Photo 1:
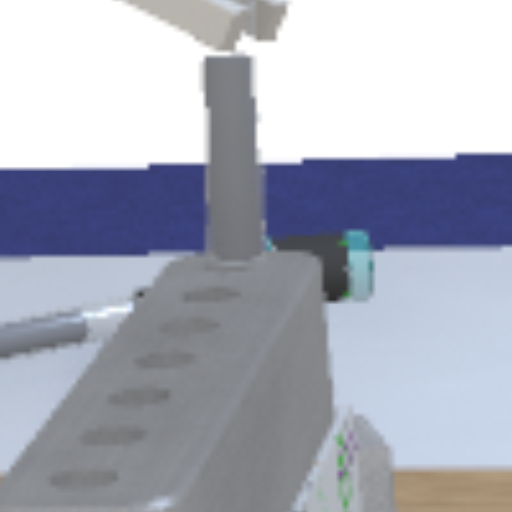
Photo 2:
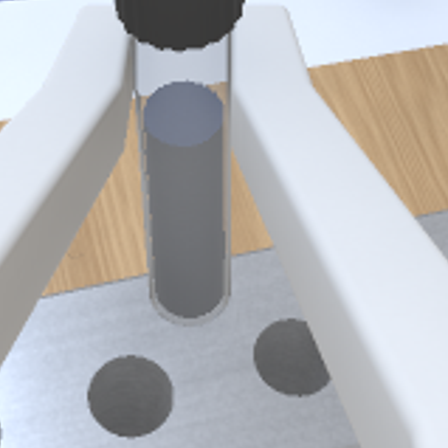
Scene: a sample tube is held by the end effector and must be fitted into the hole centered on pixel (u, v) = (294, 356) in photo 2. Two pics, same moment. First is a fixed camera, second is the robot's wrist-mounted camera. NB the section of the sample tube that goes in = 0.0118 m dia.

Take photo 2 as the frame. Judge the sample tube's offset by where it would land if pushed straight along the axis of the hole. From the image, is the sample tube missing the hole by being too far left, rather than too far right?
Yes

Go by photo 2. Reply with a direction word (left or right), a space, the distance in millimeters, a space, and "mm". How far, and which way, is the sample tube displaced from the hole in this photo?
left 16.8 mm

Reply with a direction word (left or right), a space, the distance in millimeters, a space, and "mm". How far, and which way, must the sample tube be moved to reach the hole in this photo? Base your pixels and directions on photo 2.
right 16.8 mm

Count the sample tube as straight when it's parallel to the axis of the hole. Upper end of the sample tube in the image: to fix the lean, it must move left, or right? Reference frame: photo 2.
right

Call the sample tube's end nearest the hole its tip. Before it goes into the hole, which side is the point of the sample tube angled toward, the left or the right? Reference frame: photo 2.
It's angled toward the right.

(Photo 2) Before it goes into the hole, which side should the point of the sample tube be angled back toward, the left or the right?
It should be angled back toward the left.

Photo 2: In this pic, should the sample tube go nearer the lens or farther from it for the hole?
Nearer
